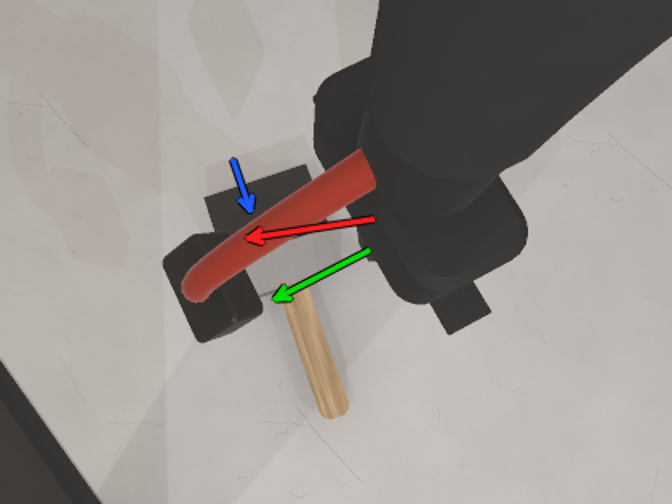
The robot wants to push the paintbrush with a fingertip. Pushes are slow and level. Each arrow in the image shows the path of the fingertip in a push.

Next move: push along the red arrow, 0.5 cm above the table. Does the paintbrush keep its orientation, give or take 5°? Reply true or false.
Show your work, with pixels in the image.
The push goes from (372, 219) to (248, 238).
In the image, it goes mostly left.
The center of mass is at (285, 267).
The push's line passes above the center of mass.
Pushing left, above the center of mass, turns it counterclockwise.
Answer: false
